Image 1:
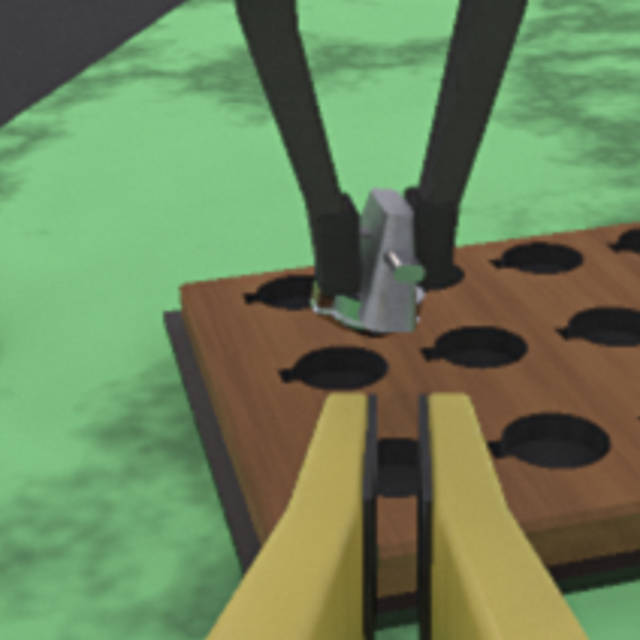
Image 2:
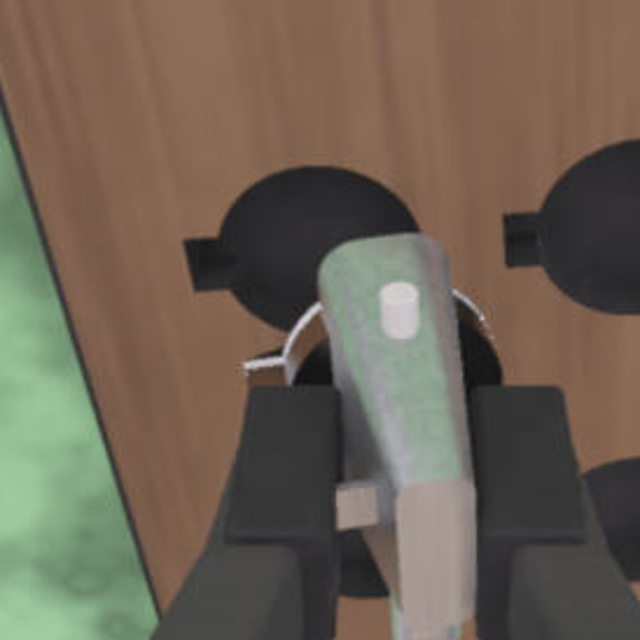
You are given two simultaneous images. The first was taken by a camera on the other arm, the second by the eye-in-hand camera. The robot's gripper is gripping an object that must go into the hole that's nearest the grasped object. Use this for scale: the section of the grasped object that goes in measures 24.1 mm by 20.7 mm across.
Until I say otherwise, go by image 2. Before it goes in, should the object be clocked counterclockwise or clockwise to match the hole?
counterclockwise
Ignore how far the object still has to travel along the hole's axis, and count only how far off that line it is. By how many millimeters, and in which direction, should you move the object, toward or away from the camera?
2.2 mm toward the camera
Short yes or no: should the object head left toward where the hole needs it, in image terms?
Yes
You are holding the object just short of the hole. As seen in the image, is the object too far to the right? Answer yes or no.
Yes
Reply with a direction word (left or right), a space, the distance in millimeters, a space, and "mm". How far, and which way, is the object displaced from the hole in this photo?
right 6.8 mm
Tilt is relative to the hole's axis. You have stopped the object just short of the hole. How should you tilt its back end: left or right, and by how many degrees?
Left, 9.8°
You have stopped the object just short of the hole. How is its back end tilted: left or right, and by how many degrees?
Right, 9.8°
